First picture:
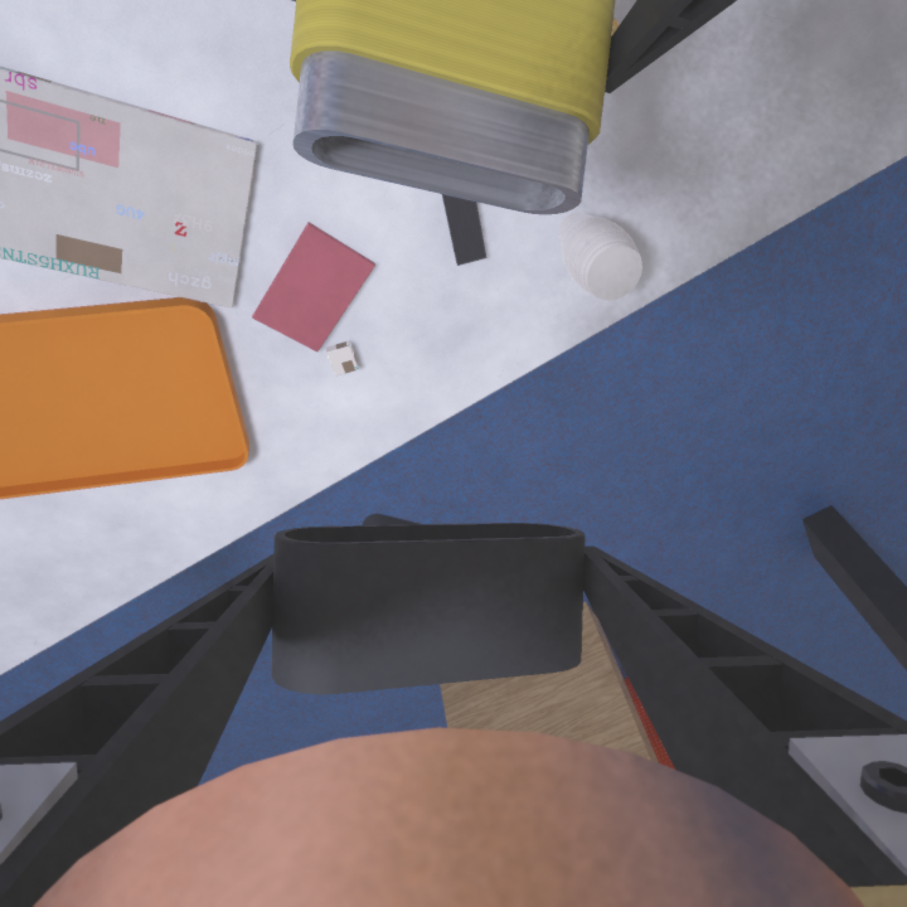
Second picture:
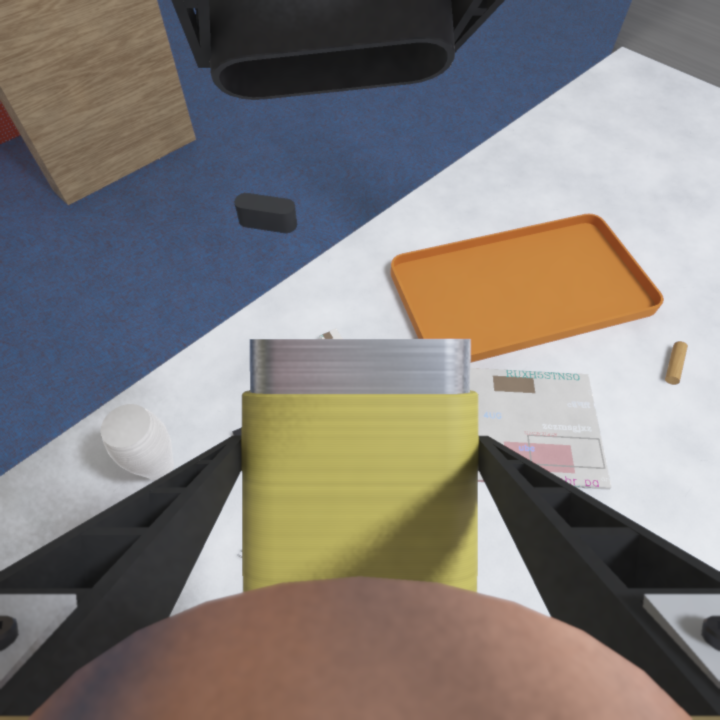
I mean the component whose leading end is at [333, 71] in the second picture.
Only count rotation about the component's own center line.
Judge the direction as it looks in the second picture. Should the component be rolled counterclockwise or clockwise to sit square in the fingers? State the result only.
Clockwise
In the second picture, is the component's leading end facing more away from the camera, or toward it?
Toward
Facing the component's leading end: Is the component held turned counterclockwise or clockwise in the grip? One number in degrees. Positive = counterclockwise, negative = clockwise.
17
